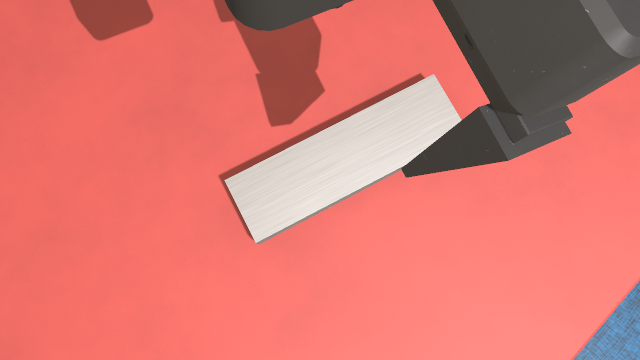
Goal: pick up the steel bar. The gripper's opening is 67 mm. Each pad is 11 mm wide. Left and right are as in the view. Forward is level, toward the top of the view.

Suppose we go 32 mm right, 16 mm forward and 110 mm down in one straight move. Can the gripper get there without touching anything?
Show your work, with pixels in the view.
Path of the gripper's tip: (368, 85) to (406, 129)
Height above the table: 126 mm to 16 mm
Nothing is in the way.
Answer: Yes.
